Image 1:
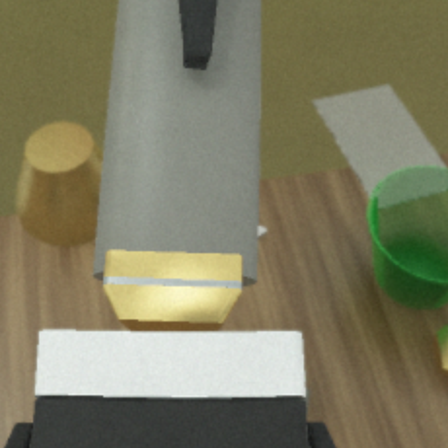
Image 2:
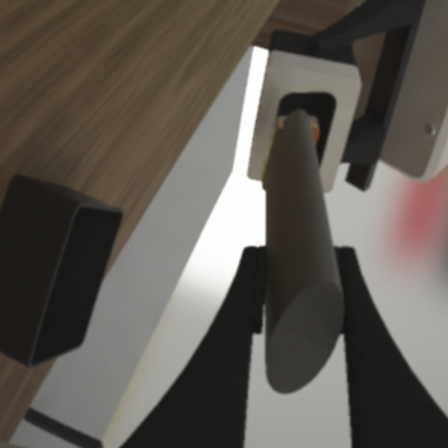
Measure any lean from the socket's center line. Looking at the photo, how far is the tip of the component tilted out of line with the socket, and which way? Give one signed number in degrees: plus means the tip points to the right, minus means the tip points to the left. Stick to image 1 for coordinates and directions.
-3°
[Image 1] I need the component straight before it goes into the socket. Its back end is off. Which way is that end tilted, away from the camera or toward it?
Toward the camera.
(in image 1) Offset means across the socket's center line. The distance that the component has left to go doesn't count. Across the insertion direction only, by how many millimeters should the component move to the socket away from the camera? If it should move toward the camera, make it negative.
-4 mm
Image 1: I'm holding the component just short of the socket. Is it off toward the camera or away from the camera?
It's off away from the camera.
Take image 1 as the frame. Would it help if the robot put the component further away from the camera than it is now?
No
